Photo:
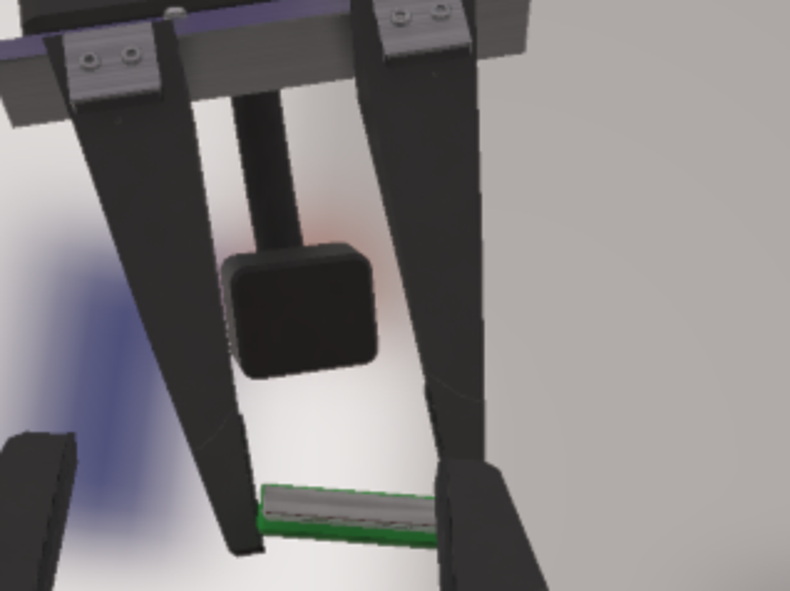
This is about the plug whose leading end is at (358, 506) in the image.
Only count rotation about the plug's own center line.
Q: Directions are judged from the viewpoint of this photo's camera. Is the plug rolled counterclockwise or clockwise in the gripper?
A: clockwise

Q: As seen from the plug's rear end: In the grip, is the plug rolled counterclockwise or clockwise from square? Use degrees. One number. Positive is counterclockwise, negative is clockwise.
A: 14.7

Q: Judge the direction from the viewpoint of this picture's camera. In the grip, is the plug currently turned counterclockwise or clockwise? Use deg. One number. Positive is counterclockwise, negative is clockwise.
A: -14.7

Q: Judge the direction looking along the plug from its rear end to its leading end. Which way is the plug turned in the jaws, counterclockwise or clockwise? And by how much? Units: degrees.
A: counterclockwise, 14.7°
